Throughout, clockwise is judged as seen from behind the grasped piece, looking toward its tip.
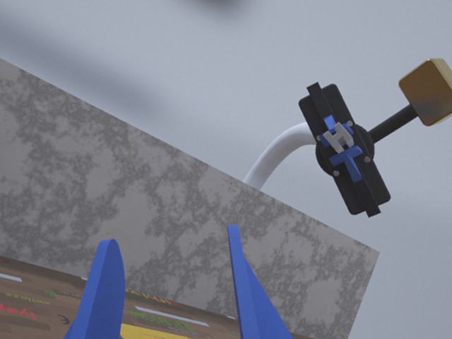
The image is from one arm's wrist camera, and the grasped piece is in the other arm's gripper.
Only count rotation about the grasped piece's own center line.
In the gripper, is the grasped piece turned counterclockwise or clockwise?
clockwise
